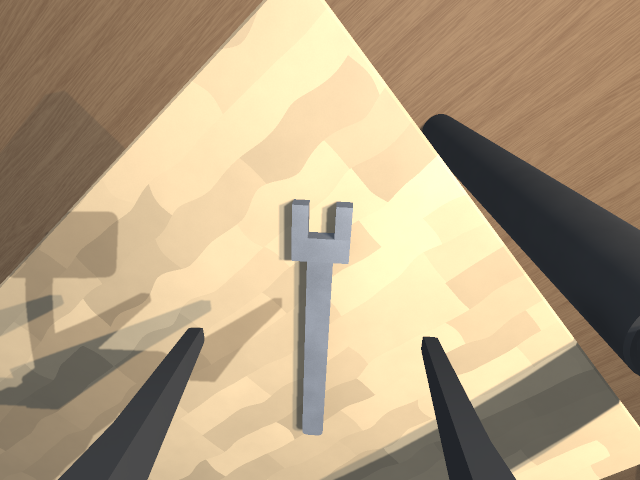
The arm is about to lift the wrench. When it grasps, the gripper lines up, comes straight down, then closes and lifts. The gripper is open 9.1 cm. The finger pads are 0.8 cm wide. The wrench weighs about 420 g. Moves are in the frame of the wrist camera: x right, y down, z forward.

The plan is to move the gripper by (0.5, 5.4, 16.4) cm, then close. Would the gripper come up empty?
No.

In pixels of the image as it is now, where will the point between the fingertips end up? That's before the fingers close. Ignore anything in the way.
(321, 353)

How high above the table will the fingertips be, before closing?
0.6 cm

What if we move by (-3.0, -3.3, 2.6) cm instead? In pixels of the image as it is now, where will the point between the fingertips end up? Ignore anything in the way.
(251, 256)

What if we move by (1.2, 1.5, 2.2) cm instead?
(338, 358)
